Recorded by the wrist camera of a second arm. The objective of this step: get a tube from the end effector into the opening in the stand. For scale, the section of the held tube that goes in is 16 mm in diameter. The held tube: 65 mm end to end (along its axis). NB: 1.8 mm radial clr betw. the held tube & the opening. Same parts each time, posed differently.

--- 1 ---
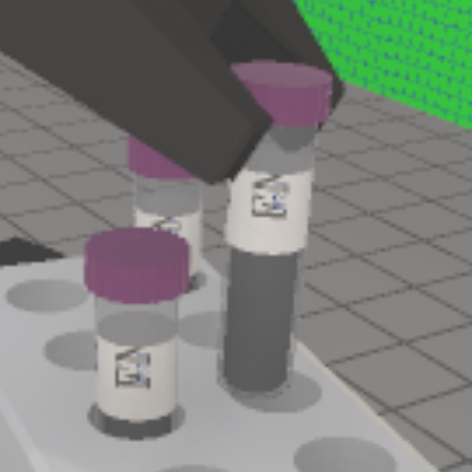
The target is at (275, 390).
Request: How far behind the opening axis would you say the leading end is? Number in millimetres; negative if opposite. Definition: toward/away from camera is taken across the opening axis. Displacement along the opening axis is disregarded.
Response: 2

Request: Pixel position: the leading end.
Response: (253, 383)

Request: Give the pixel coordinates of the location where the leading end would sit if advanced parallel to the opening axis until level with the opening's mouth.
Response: (253, 384)

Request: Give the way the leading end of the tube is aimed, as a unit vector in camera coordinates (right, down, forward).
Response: [-0.07, 0.88, 0.46]

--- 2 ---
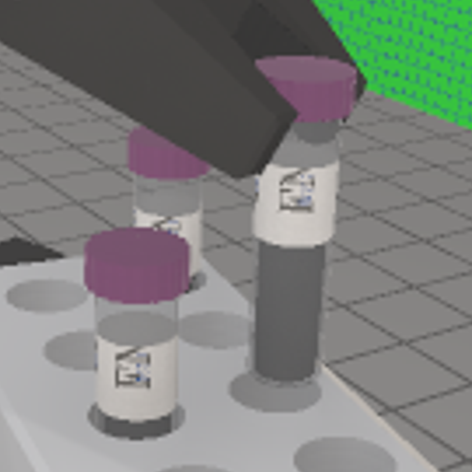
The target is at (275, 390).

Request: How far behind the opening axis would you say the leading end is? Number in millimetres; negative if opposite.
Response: 7

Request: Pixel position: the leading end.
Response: (283, 372)

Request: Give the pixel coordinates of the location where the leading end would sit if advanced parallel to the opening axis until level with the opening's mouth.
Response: (283, 374)

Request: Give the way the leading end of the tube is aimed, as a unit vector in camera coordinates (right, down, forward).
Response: [-0.04, 0.87, 0.49]

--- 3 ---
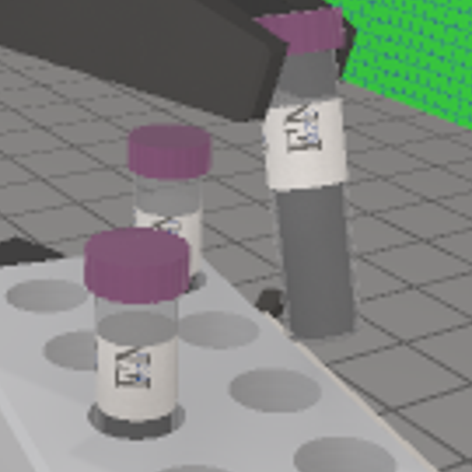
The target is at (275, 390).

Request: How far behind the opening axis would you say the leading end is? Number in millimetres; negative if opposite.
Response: 7

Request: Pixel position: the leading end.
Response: (324, 334)

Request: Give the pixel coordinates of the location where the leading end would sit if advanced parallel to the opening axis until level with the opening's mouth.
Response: (320, 378)

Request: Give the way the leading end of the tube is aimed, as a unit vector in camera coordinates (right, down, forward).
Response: [0.12, 0.95, 0.30]

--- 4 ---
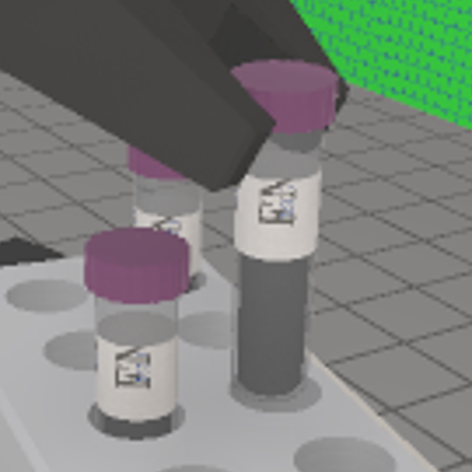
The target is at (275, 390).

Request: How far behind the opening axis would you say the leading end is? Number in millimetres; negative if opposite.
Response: -2

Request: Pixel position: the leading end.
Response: (269, 384)

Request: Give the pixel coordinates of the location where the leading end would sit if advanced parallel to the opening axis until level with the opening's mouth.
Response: (268, 393)

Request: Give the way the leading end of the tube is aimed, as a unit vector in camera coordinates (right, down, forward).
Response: [-0.02, 0.85, 0.52]

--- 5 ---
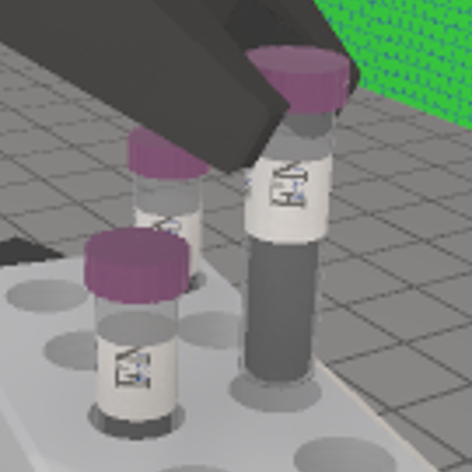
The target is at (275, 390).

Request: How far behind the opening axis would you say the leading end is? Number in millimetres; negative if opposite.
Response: 0

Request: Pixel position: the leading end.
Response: (276, 372)

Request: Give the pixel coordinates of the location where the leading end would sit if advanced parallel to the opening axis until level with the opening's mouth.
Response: (275, 390)

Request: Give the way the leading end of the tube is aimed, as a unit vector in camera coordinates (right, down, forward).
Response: [-0.04, 0.87, 0.49]

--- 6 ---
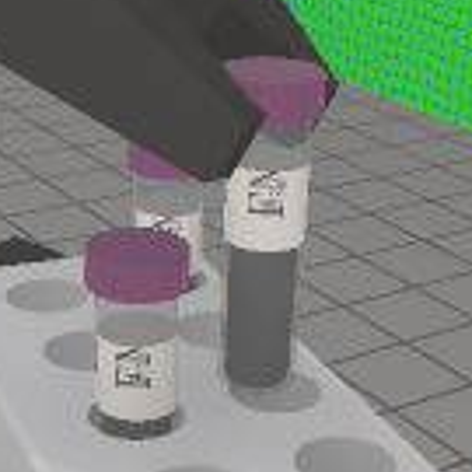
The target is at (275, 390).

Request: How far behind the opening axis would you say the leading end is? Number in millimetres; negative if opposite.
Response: 2

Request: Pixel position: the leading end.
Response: (256, 378)

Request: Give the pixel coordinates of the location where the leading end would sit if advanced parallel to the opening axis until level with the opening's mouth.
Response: (255, 383)

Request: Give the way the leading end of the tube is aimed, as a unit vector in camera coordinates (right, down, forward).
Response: [-0.04, 0.87, 0.49]
